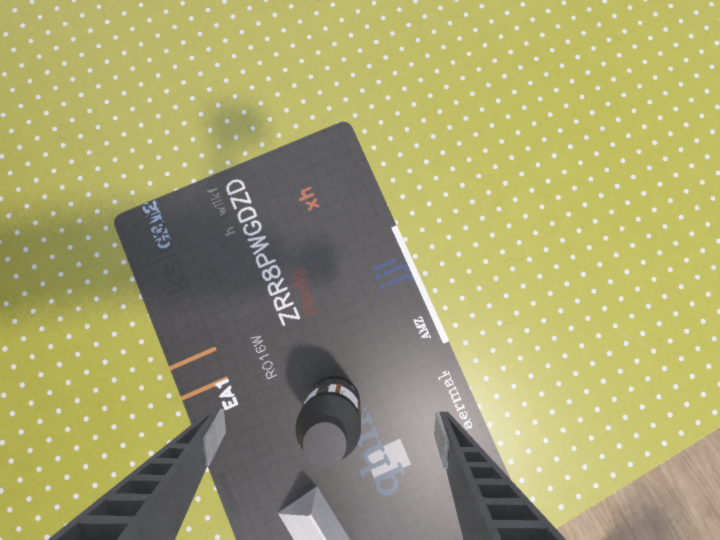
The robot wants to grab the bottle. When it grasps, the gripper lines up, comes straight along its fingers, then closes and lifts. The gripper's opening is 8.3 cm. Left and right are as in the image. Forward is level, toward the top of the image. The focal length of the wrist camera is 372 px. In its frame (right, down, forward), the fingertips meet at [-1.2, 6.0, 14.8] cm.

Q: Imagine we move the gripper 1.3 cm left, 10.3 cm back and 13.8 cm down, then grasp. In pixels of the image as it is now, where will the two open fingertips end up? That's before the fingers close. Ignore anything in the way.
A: [269, 505] and [381, 506]

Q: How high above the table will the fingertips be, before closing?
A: 6.1 cm

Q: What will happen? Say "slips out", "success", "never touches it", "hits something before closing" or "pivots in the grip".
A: never touches it

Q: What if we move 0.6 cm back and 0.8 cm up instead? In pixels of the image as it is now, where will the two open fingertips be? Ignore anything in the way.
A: [216, 443] and [439, 446]

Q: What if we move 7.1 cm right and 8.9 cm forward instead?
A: [401, 199] and [599, 202]

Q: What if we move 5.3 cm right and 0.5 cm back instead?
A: [359, 434] and [568, 436]

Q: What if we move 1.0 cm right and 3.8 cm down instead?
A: [271, 396] and [438, 398]

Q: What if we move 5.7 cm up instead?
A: [141, 495] and [483, 499]

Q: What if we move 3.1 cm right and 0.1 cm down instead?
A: [305, 419] and [512, 421]

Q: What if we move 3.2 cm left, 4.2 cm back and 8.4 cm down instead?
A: [219, 447] and [355, 448]

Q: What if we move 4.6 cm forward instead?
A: [228, 302] and [432, 305]
